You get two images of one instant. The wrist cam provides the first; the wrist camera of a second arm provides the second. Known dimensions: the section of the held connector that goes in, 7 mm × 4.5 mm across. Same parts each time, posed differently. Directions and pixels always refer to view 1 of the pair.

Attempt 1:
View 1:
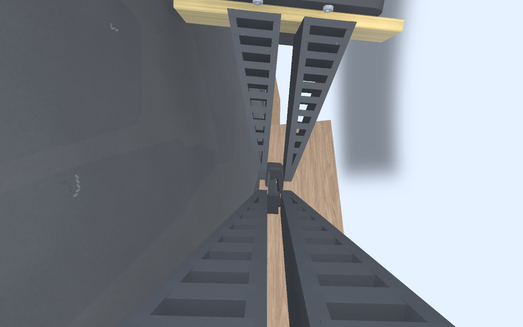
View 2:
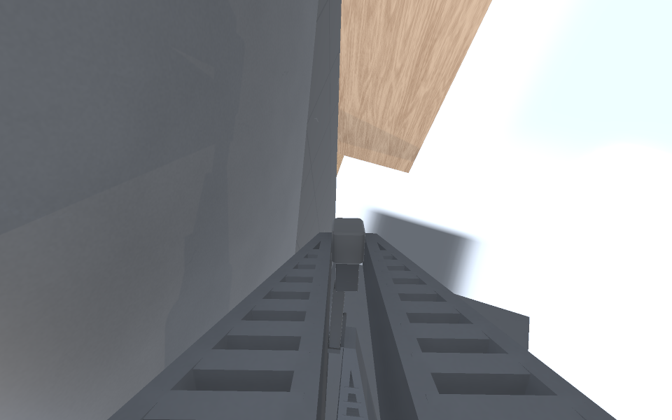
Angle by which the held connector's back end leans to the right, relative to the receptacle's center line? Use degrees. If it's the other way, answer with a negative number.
-2.1
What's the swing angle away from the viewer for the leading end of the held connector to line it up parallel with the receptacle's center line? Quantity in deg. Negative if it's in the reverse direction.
-4.4
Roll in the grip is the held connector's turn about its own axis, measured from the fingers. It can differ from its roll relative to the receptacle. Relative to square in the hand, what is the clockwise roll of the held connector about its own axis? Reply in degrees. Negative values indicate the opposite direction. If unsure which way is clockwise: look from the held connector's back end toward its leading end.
-0.1
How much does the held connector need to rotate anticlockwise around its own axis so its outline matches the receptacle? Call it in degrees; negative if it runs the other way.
-3.8
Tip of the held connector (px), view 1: [271, 185]
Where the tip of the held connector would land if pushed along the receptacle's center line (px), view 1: [271, 185]
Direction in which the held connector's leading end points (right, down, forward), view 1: [0.02, -0.21, 0.98]

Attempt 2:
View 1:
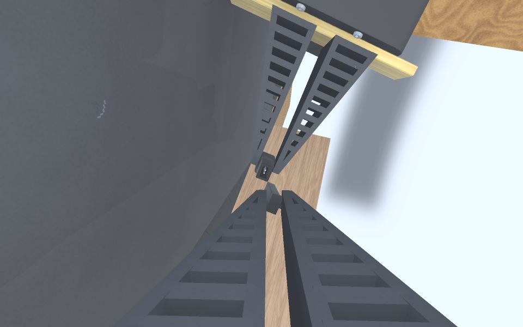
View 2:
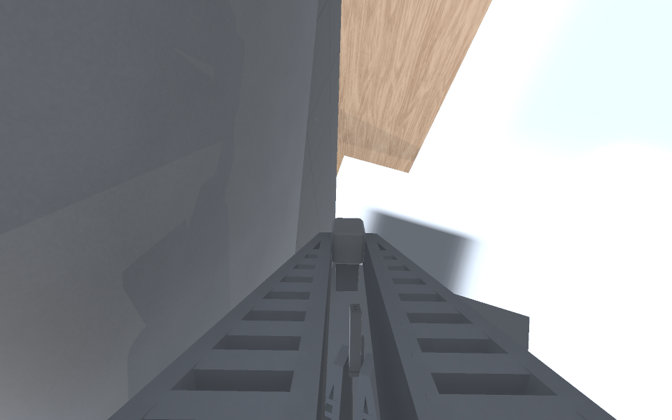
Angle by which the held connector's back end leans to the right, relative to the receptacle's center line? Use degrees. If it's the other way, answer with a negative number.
4.6
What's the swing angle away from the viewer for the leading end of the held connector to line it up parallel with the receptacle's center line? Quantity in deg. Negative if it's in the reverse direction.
-9.2
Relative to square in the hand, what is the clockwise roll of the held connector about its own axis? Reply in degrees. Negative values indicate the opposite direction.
22.3
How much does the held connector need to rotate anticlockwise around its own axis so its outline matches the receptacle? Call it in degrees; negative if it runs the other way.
1.0
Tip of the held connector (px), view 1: [268, 188]
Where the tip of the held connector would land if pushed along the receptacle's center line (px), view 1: [268, 179]
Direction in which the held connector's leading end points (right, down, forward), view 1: [-0.07, -0.13, 0.99]

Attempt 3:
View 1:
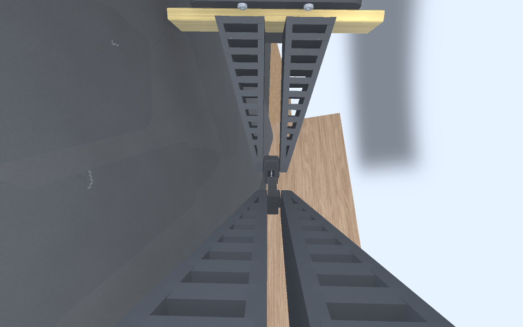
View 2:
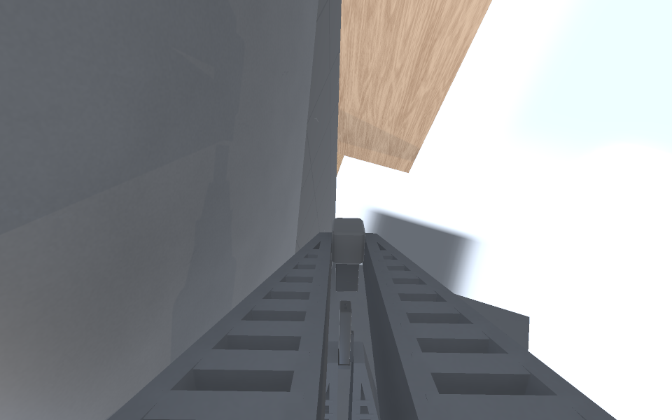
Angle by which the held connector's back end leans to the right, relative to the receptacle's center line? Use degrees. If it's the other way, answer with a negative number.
0.0
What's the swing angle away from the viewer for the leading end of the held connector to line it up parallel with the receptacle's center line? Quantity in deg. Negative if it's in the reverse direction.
0.0
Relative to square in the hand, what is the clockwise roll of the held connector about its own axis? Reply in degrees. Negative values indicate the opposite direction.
0.0
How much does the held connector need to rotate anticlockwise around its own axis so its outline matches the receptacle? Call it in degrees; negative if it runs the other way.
0.0
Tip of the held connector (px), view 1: [271, 182]
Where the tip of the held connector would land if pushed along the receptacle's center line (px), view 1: [271, 176]
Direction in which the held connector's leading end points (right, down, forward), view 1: [0.02, -0.28, 0.96]

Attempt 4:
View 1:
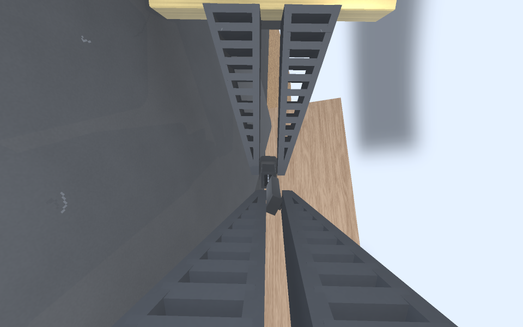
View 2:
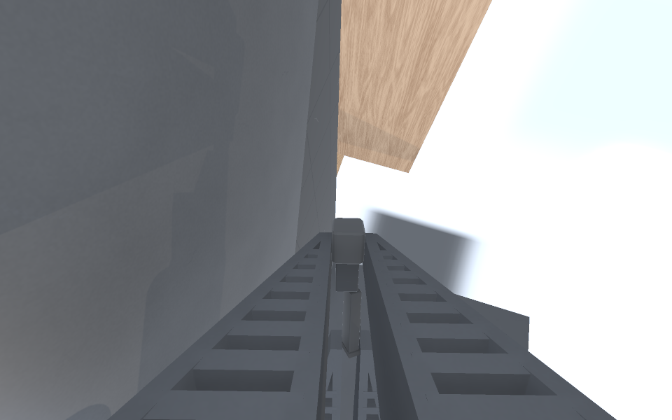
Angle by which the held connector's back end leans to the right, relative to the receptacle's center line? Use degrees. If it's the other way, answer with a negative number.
-0.1
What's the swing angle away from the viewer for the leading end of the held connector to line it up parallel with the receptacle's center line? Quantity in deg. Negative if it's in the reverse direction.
-4.4
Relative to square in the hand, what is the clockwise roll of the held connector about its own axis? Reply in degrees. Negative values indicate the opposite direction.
23.4
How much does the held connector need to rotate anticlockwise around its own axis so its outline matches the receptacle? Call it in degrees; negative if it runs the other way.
23.4
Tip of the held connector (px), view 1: [272, 182]
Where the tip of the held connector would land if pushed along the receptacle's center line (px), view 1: [272, 180]
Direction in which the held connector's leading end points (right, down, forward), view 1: [0.02, -0.28, 0.96]
